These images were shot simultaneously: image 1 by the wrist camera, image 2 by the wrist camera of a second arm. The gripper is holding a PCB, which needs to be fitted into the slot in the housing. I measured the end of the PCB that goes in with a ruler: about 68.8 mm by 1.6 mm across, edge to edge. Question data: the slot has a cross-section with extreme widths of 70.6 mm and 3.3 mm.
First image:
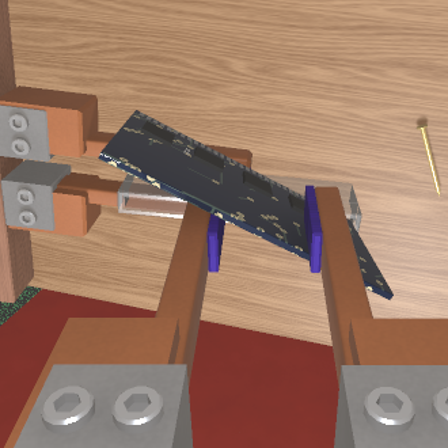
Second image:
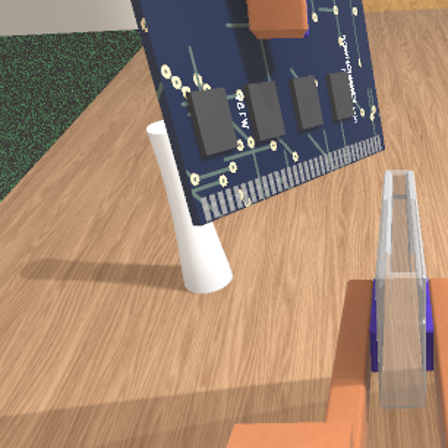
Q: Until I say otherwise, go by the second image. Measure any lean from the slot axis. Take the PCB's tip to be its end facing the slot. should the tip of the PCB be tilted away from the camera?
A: yes
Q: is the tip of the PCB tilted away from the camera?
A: no
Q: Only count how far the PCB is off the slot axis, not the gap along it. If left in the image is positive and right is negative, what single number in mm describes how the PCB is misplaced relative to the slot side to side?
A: +17.5 mm
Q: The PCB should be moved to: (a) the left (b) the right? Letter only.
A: b
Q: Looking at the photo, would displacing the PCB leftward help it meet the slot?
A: No
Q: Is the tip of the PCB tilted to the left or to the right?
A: The tip is tilted to the right.
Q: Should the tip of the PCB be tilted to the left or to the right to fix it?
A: The tip should be tilted to the left.
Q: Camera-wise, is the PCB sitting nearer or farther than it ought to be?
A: farther
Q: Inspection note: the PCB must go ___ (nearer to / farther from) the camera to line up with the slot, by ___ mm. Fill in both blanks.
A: Nearer to, 2.0 mm
